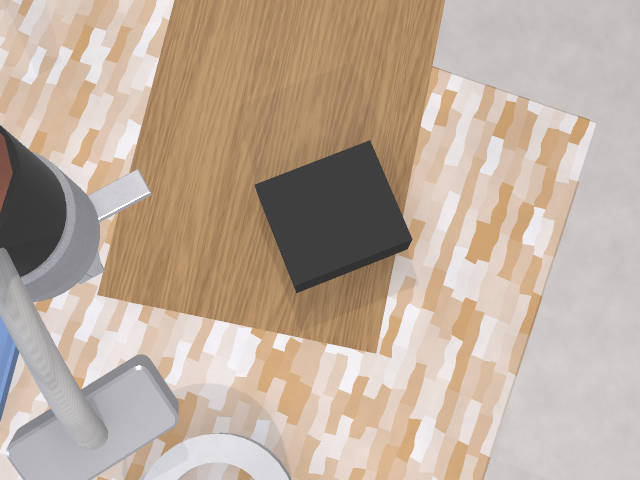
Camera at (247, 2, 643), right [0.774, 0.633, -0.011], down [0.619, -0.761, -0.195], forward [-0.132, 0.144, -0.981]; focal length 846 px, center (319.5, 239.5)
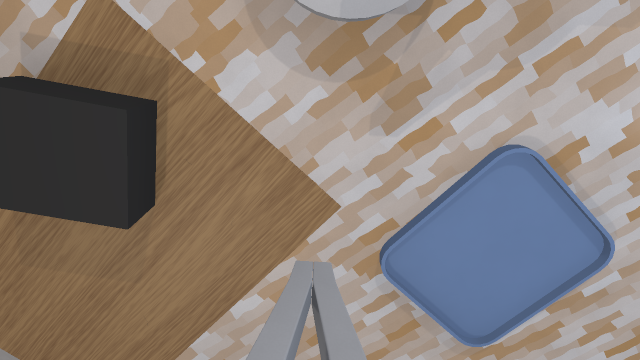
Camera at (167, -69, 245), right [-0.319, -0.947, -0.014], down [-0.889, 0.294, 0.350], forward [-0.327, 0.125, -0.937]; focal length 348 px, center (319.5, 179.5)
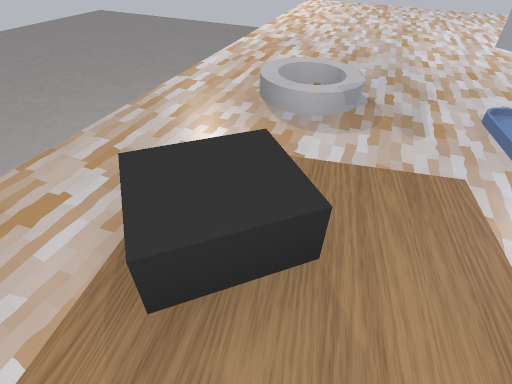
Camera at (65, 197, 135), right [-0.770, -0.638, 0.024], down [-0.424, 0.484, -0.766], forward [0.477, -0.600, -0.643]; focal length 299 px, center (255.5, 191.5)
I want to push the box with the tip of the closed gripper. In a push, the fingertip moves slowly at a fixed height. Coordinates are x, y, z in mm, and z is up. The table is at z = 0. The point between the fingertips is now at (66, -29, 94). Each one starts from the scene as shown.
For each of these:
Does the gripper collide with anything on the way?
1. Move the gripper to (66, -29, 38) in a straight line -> No.
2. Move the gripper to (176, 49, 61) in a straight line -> No.
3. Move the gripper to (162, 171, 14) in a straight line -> Yes.
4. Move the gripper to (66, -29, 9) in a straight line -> No.
